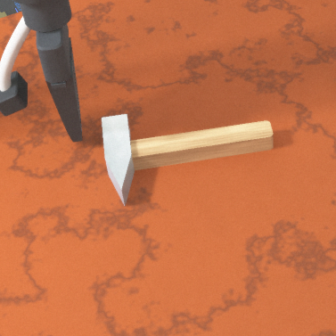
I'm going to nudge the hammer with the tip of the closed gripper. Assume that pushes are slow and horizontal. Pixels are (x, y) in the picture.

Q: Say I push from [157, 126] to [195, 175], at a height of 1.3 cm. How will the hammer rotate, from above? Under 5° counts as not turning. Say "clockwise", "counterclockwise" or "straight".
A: clockwise
